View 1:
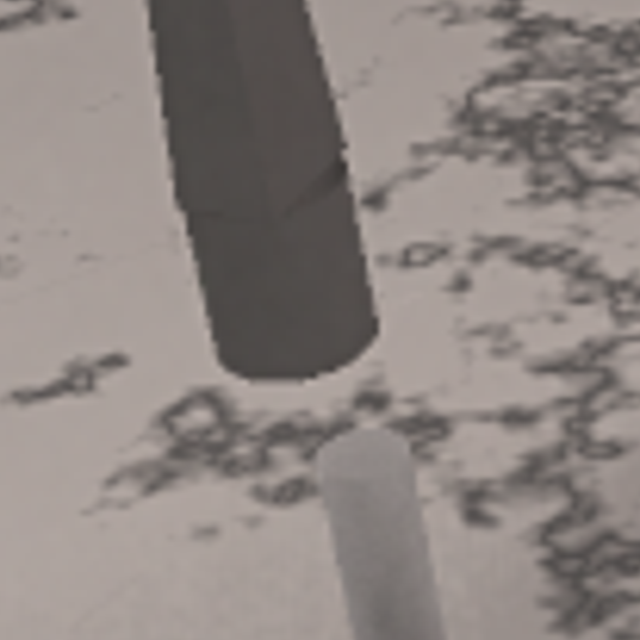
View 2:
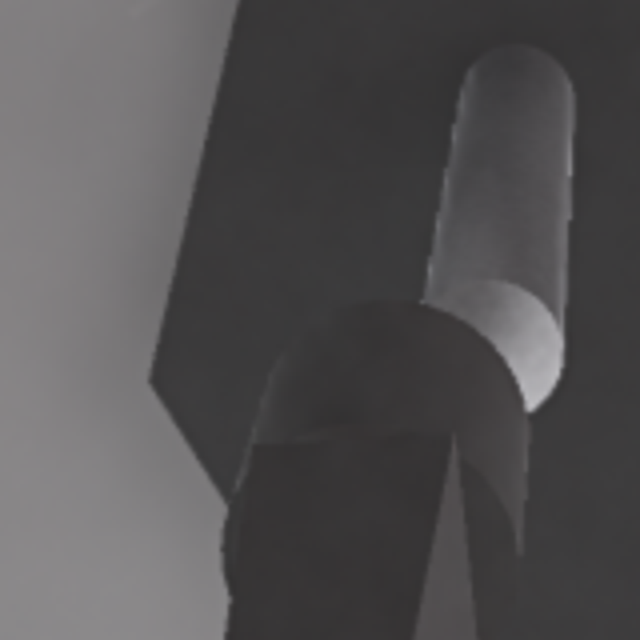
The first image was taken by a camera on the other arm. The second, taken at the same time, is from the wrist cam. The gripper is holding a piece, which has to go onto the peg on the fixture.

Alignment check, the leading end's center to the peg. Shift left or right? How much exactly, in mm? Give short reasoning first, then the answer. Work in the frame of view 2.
Leading end at (395, 427), peg at (488, 352)
Gap along the axis ≈ 11.1 mm
Pushed straight on, it lands at (410, 350)
Its miss has a component of 78.2 px left
Scale that way ≈ 17.21 px/mm
Offset = 78.2 / 17.21 = 4.5 mm
So: right, 4.5 mm
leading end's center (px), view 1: (297, 341)
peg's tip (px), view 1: (362, 454)
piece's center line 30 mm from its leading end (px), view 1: (232, 35)
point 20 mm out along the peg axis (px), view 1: (322, 261)
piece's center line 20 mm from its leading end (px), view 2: (364, 599)
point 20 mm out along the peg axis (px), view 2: (472, 500)
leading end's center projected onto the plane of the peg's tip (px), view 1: (320, 445)
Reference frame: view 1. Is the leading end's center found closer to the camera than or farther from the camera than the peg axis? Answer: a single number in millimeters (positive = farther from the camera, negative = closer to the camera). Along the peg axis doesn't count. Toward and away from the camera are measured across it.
2.9
